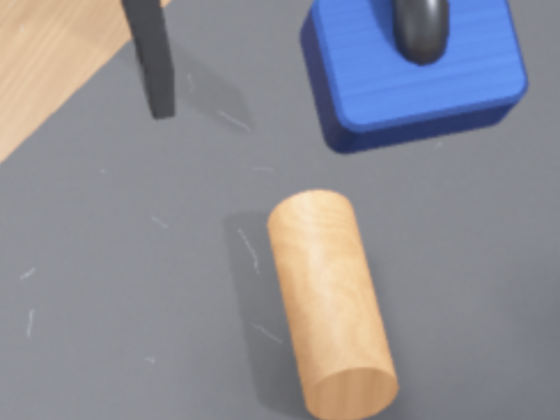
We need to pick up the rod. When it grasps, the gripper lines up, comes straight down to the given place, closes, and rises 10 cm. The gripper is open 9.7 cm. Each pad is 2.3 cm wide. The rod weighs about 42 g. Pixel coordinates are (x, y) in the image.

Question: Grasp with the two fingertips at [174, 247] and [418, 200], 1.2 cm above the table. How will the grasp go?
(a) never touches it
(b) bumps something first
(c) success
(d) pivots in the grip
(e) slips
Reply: c
